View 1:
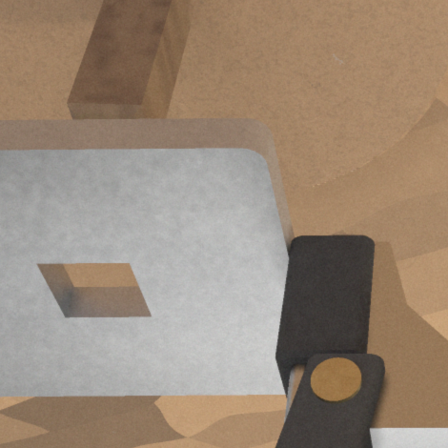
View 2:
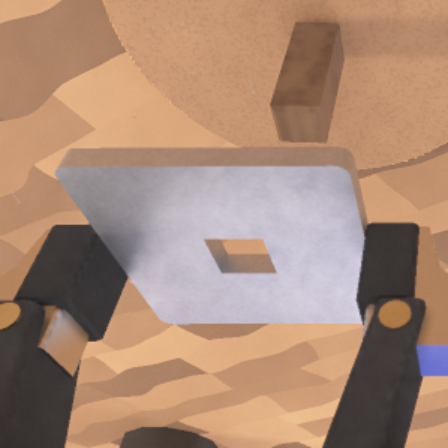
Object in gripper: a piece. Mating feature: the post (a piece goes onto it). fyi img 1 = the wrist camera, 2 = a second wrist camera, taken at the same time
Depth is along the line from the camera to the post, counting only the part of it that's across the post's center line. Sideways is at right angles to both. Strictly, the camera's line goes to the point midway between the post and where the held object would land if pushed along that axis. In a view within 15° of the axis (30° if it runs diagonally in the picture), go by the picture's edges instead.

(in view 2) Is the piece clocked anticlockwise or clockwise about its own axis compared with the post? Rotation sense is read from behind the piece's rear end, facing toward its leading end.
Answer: Anticlockwise

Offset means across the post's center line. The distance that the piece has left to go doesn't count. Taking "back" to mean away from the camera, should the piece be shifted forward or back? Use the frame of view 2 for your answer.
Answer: forward

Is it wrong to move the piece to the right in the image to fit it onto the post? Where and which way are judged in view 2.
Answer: No

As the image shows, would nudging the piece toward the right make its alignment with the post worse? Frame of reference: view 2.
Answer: No

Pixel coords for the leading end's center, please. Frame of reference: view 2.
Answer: (247, 237)

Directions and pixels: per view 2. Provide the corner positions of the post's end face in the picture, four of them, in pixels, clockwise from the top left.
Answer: (274, 112), (315, 113), (320, 142), (282, 141)

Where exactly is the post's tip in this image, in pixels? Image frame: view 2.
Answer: (298, 127)

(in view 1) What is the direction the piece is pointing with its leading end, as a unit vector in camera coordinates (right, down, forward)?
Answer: [0.00, -0.77, 0.63]

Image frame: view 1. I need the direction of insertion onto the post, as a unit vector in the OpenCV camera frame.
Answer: [0.00, -0.77, 0.63]

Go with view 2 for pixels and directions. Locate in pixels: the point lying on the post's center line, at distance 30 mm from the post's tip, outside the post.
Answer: (265, 255)

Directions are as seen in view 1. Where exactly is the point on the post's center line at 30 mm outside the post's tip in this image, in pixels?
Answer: (49, 333)

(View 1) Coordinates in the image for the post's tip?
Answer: (110, 135)

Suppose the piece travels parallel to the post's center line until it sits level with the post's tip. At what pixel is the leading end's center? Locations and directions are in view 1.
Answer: (147, 112)

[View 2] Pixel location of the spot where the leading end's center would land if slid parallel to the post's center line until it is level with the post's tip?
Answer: (274, 143)

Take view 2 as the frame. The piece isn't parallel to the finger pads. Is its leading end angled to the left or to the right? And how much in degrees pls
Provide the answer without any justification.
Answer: 0 deg

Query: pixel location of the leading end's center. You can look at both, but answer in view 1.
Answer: (104, 260)
